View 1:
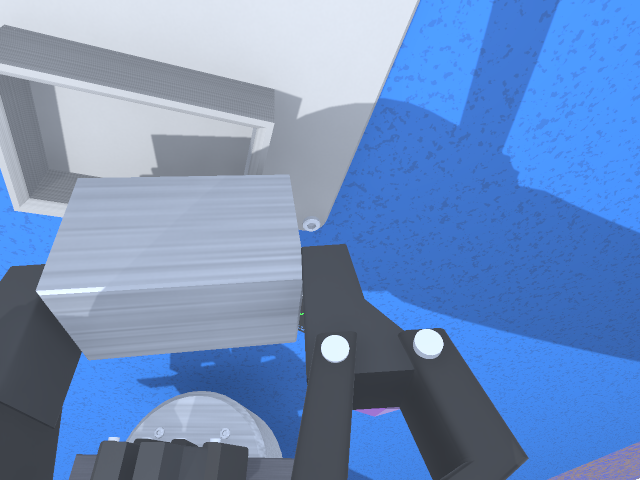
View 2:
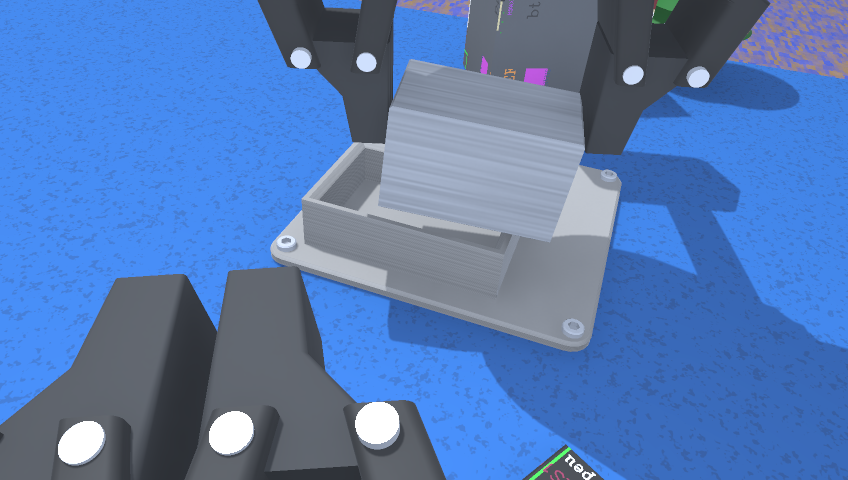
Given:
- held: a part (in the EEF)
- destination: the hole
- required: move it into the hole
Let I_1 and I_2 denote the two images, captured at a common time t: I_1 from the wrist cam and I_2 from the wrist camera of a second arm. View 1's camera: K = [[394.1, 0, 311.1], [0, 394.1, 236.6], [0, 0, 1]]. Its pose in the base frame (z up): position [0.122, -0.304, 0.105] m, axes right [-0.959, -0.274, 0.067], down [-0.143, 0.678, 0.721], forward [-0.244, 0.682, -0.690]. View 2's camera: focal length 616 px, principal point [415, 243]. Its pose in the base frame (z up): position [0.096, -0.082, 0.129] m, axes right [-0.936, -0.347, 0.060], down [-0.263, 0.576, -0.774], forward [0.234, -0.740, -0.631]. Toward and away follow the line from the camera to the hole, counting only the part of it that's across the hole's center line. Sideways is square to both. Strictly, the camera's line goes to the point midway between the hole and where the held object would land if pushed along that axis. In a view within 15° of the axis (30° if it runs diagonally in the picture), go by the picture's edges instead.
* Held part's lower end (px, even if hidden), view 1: [195, 215]
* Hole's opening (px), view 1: [135, 169]
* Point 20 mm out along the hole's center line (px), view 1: [113, 225]
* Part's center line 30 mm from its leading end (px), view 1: [188, 315]
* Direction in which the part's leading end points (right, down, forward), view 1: [-0.14, -0.75, 0.65]
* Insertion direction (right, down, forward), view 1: [-0.07, -0.72, 0.69]
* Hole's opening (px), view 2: [423, 188]
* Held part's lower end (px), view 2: [468, 195]
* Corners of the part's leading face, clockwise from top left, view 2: [398, 154], [548, 185], [547, 242], [380, 206]
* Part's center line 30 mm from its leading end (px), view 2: [490, 104]
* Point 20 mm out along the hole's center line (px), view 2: [428, 131]
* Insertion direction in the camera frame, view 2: [-0.06, 0.77, 0.63]
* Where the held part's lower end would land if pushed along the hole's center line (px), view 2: [466, 212]
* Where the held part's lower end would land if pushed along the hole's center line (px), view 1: [198, 200]

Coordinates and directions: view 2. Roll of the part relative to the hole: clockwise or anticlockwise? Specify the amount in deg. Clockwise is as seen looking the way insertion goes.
Anticlockwise, 11°

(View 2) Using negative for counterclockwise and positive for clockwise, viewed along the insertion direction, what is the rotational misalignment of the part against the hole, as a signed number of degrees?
-11°

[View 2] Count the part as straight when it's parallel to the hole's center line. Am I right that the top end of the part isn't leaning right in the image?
No

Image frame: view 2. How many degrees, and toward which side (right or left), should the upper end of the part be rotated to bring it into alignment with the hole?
4° to the left

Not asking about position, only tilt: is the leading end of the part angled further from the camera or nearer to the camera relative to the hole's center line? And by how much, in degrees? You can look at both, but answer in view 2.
Further, 3°

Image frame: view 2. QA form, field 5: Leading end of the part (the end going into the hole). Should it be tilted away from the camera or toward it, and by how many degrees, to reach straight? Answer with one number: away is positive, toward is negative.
-3°

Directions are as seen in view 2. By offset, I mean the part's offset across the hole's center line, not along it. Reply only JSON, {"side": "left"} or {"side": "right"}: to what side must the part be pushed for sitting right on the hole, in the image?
{"side": "left"}

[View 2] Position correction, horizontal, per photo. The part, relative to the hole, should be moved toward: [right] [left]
Left

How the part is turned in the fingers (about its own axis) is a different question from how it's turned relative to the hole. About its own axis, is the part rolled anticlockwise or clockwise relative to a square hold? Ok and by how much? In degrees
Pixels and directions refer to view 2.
Clockwise, 8°

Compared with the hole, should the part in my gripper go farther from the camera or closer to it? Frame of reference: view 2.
It should go farther from the camera.

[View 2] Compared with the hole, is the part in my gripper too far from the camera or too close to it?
It's too close to the camera.
